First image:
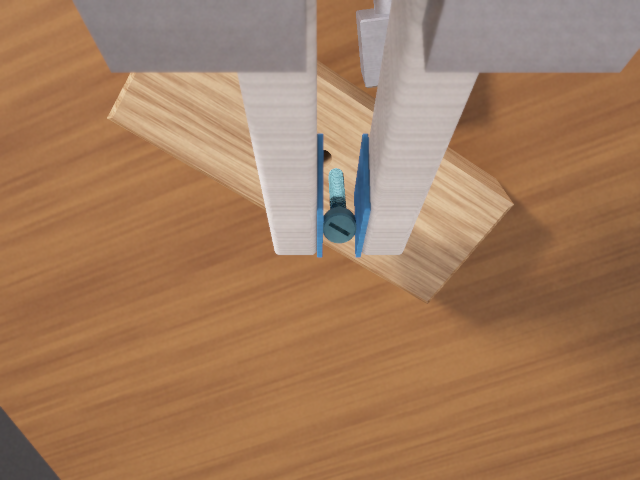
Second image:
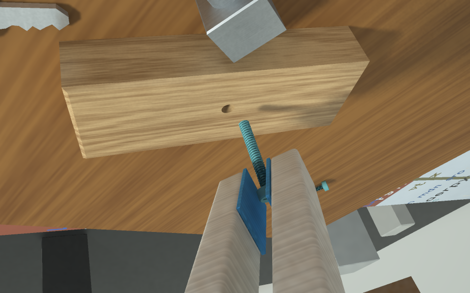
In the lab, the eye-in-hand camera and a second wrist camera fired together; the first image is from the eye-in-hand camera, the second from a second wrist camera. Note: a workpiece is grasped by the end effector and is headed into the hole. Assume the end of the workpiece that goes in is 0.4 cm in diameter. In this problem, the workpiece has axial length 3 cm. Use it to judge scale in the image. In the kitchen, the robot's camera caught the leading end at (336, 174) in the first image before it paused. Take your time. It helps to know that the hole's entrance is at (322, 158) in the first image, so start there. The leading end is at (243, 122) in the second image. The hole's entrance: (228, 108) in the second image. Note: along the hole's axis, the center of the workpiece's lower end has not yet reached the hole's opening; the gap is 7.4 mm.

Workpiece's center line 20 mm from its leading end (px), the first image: (338, 208)
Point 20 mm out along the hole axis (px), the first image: (323, 186)
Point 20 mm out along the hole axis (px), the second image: (243, 153)
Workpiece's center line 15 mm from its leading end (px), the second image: (256, 158)
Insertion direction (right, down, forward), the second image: [-0.27, -0.83, 0.50]
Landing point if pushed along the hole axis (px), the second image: (238, 107)
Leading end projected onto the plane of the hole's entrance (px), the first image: (335, 164)

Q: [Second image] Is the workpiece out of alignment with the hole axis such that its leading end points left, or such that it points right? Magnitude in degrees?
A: 0.3° left

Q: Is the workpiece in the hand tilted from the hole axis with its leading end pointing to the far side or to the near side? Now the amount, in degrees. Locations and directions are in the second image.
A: 1.9° to the near side

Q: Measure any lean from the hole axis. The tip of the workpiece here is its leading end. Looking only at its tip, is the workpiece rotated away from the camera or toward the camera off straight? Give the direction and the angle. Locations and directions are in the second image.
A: Toward the camera, 1.9°

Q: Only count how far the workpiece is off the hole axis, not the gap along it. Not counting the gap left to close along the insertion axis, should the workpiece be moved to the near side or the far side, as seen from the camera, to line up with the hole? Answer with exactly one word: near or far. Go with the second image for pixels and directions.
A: near

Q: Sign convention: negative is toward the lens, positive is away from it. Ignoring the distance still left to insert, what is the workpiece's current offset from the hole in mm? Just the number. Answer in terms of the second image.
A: 1

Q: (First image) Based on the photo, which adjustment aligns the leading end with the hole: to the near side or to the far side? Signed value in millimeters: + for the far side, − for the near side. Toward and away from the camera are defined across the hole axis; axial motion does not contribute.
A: -2

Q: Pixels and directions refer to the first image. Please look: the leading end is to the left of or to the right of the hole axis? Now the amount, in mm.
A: 3 mm right

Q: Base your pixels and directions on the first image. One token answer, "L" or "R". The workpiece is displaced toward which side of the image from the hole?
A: R
